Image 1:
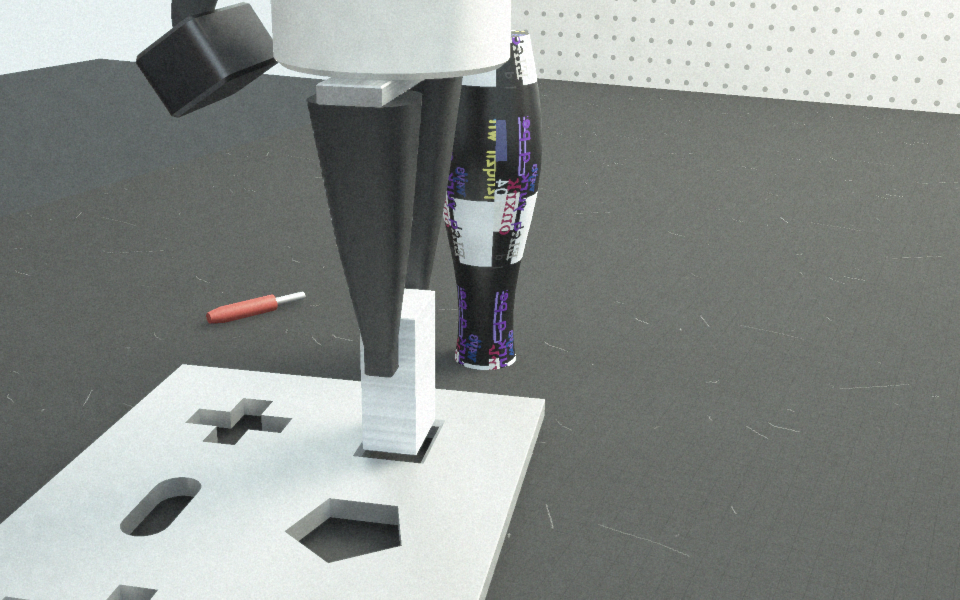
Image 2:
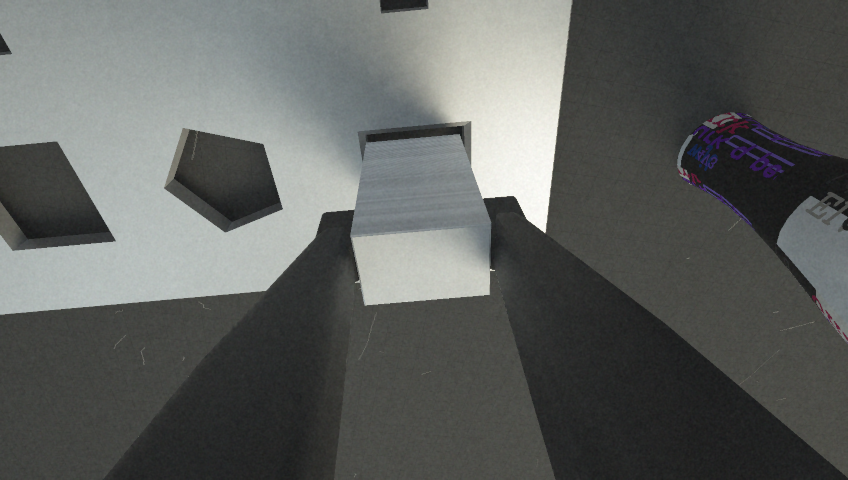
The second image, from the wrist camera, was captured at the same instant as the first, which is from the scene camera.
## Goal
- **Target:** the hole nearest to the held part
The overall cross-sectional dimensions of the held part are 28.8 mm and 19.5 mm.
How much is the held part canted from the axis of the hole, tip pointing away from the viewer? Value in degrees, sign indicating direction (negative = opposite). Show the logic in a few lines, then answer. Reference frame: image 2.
Tip at (415, 167)
50 mm back along its center line: (423, 262)
If it were straight, that would be at (424, 262)
The difference has a component of 0.1 px away from the viewer
At about 3.62 px/mm, that's 0.1 / 3.62 = 0.0 mm
Its rear end leans asin(0.0 / 50) = 0° that way
Answer: 0
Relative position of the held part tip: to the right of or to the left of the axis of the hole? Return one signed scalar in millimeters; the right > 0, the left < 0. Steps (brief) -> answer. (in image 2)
Tip at (415, 167), hole at (417, 164)
Gap along the axis ≈ 1.6 mm
Pushed straight in, it lands at (415, 165)
Its miss has a component of 2.6 px to the left
Scale that way ≈ 3.09 px/mm
Offset = 2.6 / 3.09 = 0.8 mm
Answer: -0.8
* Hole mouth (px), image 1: (400, 437)
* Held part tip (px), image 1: (400, 434)
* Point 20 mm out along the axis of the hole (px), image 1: (400, 387)
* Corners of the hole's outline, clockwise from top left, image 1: (383, 416), (439, 421), (419, 460), (359, 454)
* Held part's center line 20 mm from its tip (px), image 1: (399, 384)
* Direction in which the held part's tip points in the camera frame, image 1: [-0.01, 0.94, 0.35]
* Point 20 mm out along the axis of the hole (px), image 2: (420, 194)
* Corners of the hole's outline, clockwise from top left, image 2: (364, 137), (465, 127), (465, 190), (374, 198)
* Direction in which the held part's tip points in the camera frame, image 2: [-0.04, -0.55, 0.83]
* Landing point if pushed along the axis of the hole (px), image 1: (400, 438)
